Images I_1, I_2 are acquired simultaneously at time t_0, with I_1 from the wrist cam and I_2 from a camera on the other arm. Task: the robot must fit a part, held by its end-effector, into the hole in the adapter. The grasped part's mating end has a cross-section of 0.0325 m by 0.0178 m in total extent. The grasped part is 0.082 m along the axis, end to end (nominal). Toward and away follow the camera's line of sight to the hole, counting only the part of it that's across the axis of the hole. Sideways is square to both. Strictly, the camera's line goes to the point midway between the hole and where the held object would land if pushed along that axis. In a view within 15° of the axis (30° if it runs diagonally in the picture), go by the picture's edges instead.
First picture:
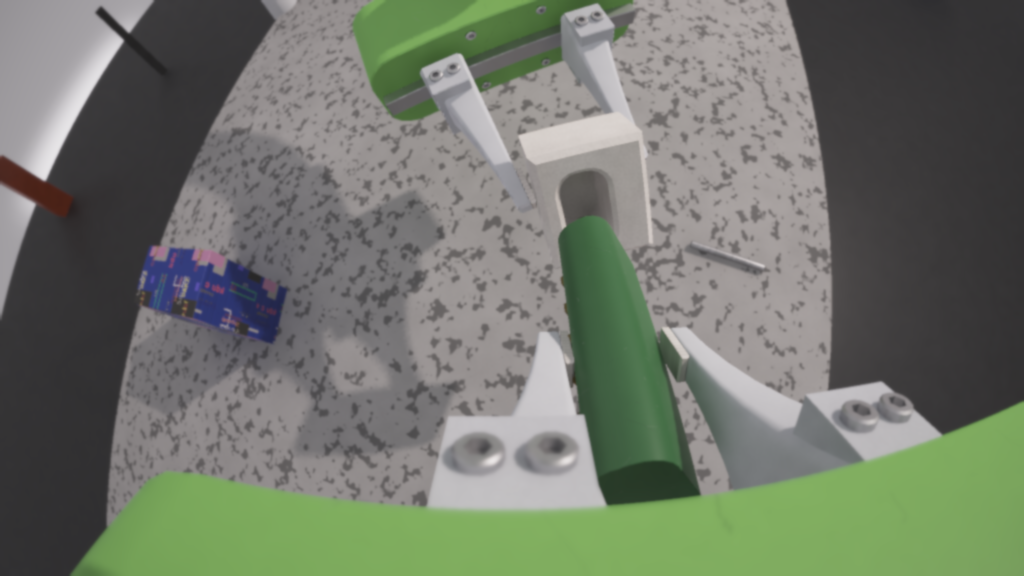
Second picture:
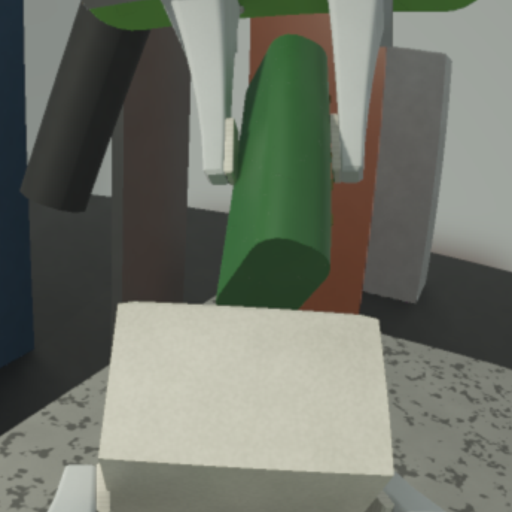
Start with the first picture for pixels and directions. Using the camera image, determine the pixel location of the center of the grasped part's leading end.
(597, 257)
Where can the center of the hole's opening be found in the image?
(588, 213)
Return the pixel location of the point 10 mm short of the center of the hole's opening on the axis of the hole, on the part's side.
(595, 226)
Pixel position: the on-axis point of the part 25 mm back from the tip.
(610, 307)
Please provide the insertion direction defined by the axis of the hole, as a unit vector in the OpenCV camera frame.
[-0.10, -0.60, 0.79]
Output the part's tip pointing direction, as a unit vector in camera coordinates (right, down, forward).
[0.01, -0.63, 0.78]
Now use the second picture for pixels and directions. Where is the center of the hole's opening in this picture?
(256, 383)
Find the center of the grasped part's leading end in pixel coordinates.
(270, 287)
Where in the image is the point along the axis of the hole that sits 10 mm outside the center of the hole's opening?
(256, 340)
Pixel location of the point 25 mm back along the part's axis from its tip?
(277, 207)
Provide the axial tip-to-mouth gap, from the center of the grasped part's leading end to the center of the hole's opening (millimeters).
25.3 mm
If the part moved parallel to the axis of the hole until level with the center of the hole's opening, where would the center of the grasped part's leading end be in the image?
(272, 389)
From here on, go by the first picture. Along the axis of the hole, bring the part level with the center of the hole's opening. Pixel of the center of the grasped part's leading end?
(580, 220)
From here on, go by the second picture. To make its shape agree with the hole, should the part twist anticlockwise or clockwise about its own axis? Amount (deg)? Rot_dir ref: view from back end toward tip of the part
Clockwise, 19.4°
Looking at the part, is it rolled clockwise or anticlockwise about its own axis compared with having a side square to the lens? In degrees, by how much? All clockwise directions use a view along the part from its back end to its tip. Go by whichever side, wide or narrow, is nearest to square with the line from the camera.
Anticlockwise, 22.4°
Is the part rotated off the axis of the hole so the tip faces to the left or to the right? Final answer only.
Left
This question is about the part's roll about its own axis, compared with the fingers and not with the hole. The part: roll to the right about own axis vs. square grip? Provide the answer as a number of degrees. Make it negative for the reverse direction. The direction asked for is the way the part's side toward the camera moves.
31.9
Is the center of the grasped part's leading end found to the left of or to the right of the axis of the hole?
Right
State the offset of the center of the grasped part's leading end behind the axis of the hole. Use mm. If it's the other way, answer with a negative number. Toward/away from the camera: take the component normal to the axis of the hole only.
2.4
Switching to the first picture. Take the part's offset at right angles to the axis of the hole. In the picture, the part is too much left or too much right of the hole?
Too much left
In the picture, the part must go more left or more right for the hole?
More right
